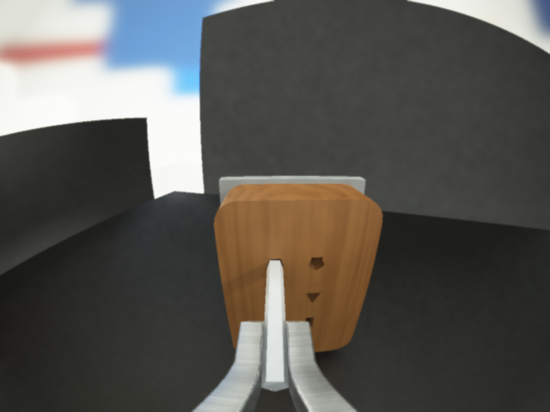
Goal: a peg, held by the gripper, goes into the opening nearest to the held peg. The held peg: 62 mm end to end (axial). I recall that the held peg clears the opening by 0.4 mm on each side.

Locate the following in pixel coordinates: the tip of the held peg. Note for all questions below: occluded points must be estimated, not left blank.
(274, 266)
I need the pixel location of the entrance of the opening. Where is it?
(275, 265)
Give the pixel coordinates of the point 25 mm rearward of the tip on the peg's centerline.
(274, 301)
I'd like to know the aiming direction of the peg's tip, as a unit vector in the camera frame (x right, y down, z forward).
[0.00, -0.32, 0.95]
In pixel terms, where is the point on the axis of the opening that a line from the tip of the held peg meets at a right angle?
(275, 265)
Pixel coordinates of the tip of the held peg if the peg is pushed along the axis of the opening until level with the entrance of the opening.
(274, 265)
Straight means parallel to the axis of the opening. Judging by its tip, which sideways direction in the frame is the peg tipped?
Right
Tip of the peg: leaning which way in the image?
Right
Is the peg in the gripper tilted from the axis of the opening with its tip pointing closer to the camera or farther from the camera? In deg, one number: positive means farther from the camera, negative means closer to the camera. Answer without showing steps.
0
